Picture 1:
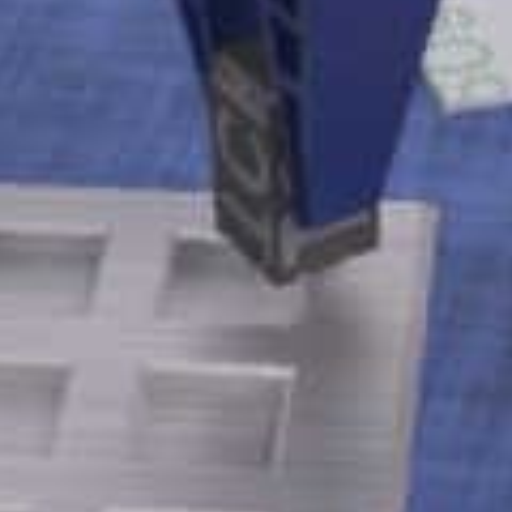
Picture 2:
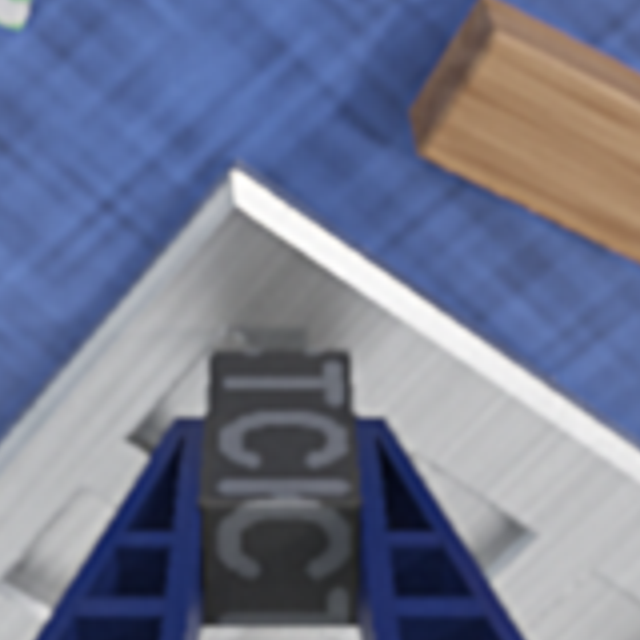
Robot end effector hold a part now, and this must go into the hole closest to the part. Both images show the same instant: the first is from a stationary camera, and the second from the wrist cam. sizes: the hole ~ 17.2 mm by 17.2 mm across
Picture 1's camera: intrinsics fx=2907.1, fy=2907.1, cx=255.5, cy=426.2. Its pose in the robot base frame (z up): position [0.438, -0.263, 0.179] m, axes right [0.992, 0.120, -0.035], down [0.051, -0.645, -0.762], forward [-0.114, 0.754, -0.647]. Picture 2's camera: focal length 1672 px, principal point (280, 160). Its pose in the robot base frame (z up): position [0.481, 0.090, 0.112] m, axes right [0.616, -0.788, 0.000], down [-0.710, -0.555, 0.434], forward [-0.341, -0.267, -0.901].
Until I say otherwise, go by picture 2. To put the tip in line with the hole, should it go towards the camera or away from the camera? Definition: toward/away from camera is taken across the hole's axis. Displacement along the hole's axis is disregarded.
Away
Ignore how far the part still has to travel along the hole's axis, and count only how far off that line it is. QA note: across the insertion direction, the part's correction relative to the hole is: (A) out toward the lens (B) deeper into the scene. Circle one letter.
B
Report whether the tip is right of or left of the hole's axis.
Right
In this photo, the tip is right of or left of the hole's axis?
Right
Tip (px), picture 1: (297, 240)
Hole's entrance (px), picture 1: (236, 276)
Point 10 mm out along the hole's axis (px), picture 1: (233, 212)
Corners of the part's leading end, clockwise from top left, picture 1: (215, 230), (316, 191), (379, 249), (277, 290)
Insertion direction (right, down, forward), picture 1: [0.03, 0.76, 0.65]
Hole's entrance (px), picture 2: (241, 427)
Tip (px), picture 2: (279, 407)
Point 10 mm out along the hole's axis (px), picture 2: (239, 481)
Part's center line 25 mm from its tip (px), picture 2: (279, 557)
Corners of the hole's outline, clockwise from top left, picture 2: (226, 335), (348, 416), (255, 514), (134, 438)
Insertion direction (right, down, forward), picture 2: [0.00, -0.43, 0.90]
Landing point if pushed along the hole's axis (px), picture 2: (279, 378)
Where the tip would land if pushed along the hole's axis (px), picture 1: (298, 276)
